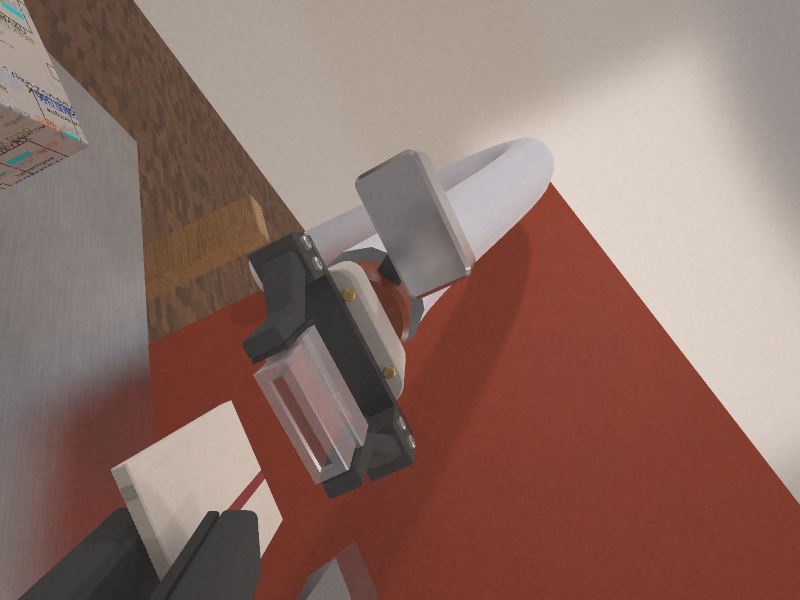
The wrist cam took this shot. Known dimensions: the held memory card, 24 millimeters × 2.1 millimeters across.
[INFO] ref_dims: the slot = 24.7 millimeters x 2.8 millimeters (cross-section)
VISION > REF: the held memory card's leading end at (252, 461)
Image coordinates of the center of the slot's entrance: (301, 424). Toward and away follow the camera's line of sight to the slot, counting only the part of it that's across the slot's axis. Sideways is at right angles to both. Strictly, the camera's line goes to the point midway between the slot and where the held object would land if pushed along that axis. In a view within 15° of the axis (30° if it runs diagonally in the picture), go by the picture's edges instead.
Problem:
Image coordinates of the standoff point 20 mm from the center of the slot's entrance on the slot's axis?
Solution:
(277, 467)

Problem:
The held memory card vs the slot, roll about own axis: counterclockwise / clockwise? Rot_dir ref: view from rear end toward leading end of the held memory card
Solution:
Clockwise

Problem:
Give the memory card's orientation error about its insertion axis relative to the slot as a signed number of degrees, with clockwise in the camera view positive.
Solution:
3°

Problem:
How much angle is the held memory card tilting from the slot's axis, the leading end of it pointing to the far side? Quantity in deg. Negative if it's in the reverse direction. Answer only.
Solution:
7

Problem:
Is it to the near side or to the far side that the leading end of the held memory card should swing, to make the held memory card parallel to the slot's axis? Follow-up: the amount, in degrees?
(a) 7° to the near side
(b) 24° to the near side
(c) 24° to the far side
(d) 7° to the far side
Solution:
a

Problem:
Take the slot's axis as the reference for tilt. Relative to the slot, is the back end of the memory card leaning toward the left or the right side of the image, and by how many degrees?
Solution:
Toward the left side, 4 degrees

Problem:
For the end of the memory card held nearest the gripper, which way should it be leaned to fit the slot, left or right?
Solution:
right

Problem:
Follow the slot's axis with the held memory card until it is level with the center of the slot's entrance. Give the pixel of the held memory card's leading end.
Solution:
(288, 408)

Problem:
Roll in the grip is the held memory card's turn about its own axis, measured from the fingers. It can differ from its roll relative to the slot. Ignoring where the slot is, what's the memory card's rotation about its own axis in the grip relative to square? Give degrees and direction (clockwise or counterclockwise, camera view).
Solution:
23° counterclockwise

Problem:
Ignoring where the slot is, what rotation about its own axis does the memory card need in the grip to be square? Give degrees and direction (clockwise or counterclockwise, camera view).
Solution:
23° clockwise

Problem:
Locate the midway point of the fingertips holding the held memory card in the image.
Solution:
(188, 542)

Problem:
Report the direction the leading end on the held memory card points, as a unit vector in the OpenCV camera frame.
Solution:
[0.02, -0.04, 1.00]

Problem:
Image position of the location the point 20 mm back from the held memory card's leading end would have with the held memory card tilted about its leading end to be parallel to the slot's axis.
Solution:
(204, 532)

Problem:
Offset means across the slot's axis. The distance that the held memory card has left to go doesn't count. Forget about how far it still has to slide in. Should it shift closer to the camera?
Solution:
No

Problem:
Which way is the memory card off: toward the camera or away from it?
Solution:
Toward the camera, 1.8 mm.
